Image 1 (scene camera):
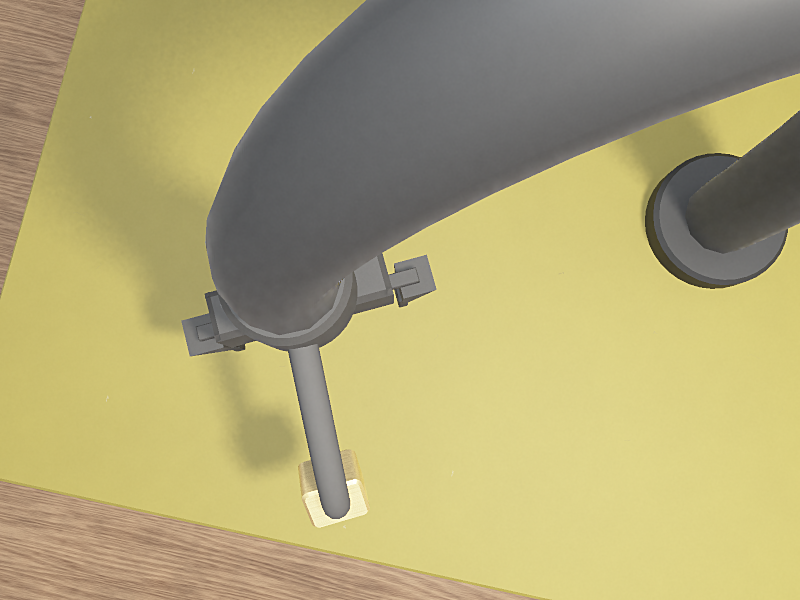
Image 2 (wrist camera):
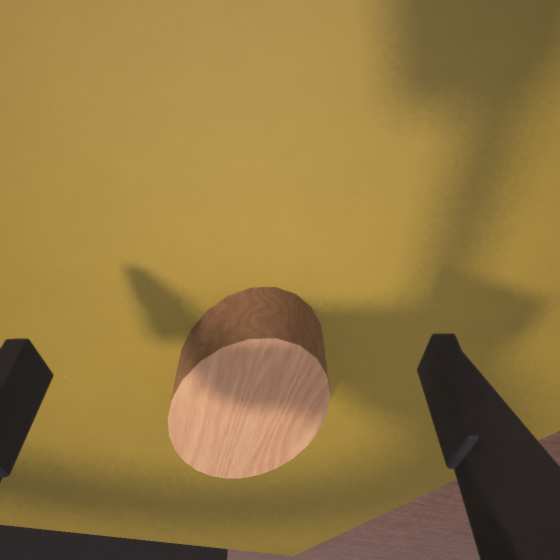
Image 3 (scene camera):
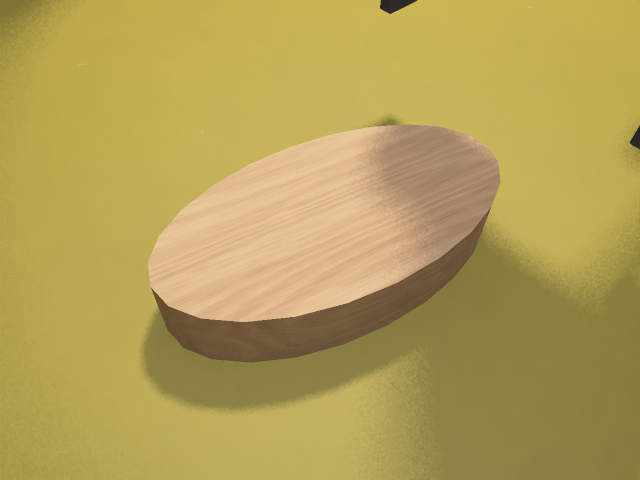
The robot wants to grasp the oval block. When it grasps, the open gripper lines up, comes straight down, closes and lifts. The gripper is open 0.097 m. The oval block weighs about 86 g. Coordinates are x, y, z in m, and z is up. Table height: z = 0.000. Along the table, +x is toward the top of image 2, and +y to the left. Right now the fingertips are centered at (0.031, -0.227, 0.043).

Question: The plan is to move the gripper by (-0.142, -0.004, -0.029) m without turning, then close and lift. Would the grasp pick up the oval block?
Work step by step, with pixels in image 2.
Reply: Open fingertips: (177, 464) and (352, 461)
Their height above the table: 0.014 m
Way in: clear.
The fingers overlap it by 0.010 m from their tips.
They only catch its edge, so the first finger pushes it aside.
Answer: No
